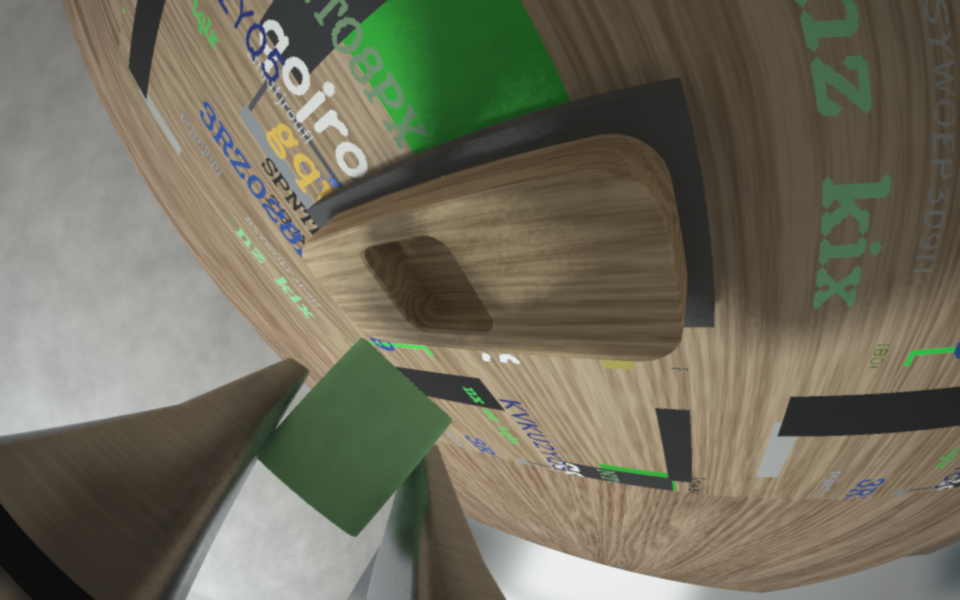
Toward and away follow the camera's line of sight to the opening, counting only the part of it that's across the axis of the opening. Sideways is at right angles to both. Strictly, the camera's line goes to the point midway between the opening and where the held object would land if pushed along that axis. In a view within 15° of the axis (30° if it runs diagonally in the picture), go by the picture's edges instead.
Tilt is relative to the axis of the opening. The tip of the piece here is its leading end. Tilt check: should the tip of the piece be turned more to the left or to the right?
left

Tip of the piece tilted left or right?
Right

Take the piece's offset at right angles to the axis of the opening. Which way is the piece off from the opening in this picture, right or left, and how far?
Right, 6.7 mm

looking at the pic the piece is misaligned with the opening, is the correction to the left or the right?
to the left

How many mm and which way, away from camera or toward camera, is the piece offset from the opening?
0.9 mm away from the camera.

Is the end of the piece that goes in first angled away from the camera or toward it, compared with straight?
toward

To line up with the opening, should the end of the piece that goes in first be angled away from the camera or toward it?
away

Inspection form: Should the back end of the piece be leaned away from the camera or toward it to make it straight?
The back end should be leaned 8° toward the camera.
